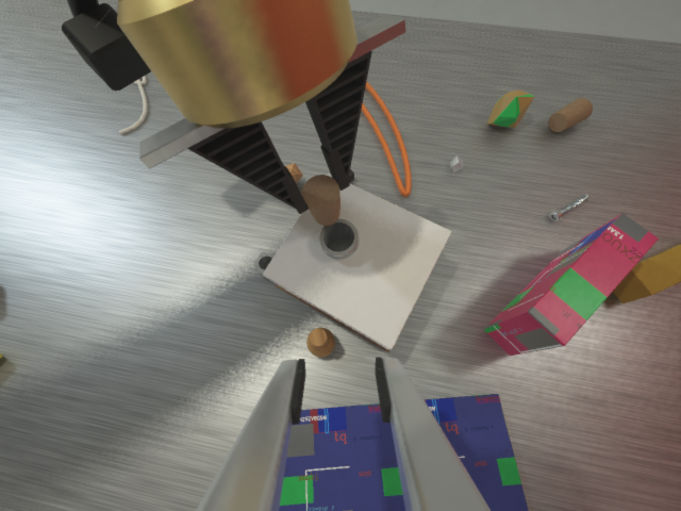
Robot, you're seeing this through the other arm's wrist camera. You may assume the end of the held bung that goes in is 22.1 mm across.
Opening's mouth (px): (338, 236)
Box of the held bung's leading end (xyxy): [313, 200, 339, 225]
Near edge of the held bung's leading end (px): (330, 225)
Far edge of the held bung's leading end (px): (323, 200)
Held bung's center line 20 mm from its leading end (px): (323, 201)
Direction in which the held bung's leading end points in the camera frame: [0.05, 0.23, 0.97]
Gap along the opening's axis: 3 mm
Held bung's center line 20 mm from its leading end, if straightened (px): (322, 200)
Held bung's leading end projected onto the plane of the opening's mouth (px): (327, 214)

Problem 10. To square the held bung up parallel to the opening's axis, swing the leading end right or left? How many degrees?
1° right

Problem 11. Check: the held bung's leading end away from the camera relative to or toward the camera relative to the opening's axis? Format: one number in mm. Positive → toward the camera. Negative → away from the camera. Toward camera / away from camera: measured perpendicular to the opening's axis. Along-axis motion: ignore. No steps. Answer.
-19

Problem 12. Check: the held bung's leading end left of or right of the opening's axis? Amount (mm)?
4 mm left
